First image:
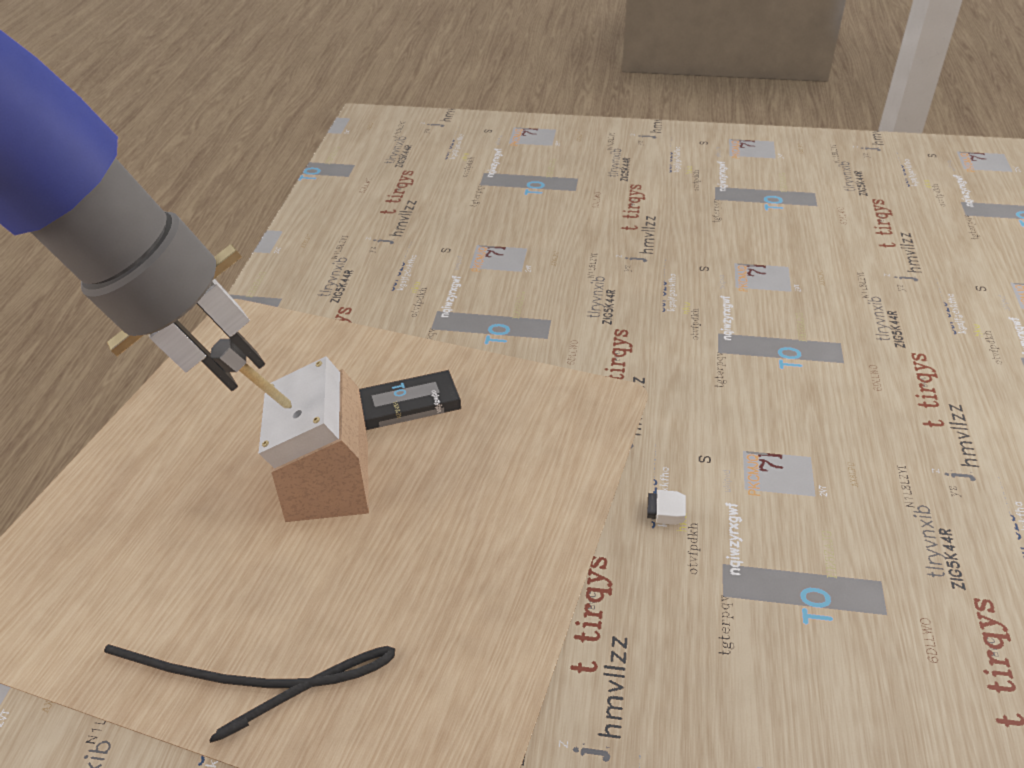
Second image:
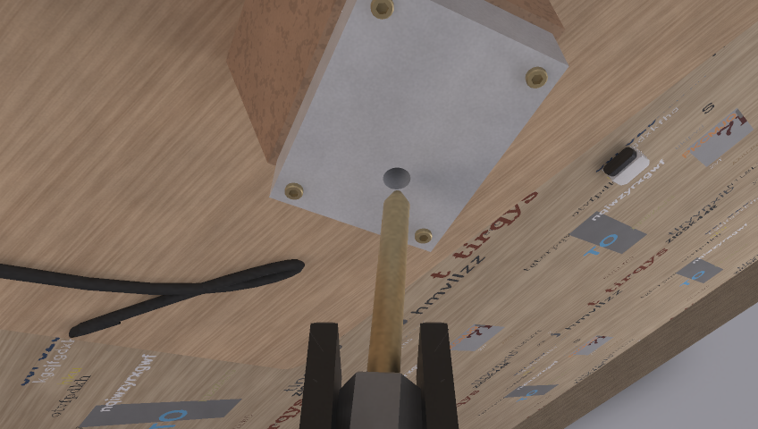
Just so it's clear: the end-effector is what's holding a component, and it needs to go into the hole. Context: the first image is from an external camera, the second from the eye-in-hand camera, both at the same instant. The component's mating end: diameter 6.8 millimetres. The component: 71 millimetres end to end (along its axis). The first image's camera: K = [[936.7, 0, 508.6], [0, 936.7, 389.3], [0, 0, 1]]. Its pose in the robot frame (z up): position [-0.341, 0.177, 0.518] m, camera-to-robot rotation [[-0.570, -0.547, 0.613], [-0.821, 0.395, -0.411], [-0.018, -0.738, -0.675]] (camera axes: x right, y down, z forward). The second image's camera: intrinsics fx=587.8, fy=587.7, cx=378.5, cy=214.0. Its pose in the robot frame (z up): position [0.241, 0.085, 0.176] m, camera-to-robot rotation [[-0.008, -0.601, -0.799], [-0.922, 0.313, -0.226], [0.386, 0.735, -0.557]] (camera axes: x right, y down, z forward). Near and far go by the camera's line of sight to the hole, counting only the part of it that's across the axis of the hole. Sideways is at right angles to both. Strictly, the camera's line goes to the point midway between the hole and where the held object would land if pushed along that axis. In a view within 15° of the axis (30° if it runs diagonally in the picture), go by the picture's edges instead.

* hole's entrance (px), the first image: (297, 414)
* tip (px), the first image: (290, 407)
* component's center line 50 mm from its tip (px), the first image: (242, 366)
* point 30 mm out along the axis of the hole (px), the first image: (270, 386)
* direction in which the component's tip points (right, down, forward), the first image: [0.44, 0.52, 0.73]
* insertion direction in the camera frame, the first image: [0.44, 0.63, 0.64]
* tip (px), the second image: (397, 193)
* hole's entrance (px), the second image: (396, 178)
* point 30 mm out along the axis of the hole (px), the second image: (399, 257)
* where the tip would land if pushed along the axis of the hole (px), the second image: (396, 176)
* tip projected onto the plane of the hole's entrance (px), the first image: (296, 413)
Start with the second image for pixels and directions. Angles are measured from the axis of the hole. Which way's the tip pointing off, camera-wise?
Toward the camera.
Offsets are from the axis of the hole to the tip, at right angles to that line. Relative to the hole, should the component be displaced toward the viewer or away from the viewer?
Away from the viewer
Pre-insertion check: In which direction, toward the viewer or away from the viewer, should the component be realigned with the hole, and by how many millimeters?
Away from the viewer, 1 mm
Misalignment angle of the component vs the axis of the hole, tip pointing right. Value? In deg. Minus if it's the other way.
4.7
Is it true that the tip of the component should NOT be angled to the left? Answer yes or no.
no
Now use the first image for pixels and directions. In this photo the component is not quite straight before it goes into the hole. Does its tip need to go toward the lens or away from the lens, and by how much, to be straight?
Toward the lens, 5.8°
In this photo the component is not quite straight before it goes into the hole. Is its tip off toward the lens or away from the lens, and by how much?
Away from the lens, 5.8°
